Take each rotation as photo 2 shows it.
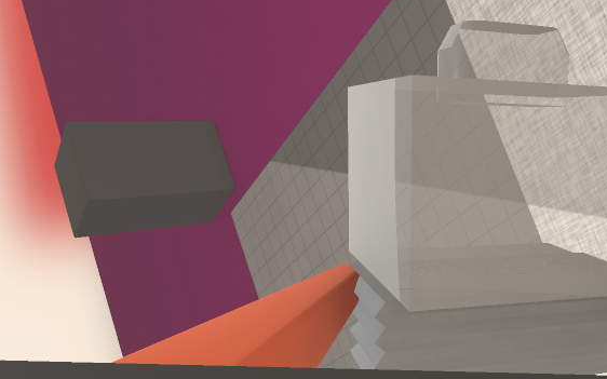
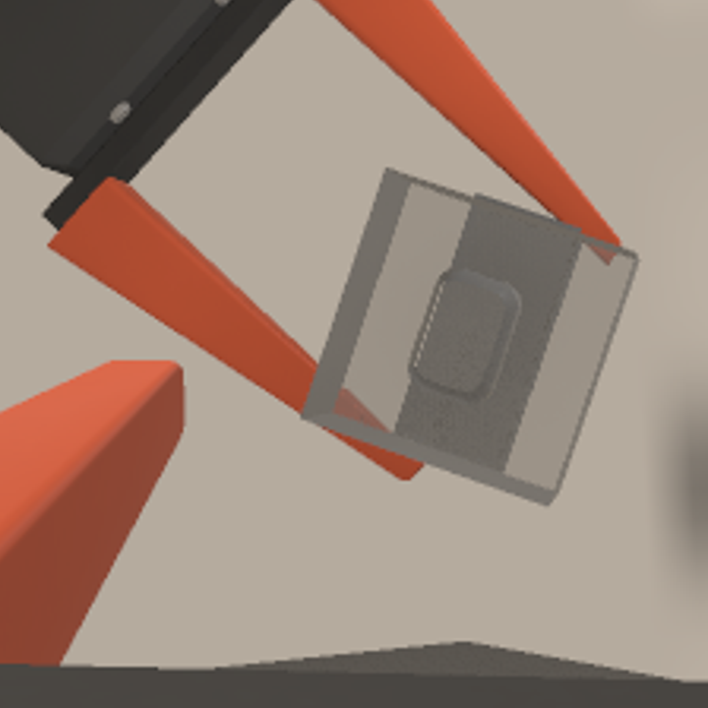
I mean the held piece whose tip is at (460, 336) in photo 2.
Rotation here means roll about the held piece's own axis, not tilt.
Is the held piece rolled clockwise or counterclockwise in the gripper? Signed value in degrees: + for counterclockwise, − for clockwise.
23.3
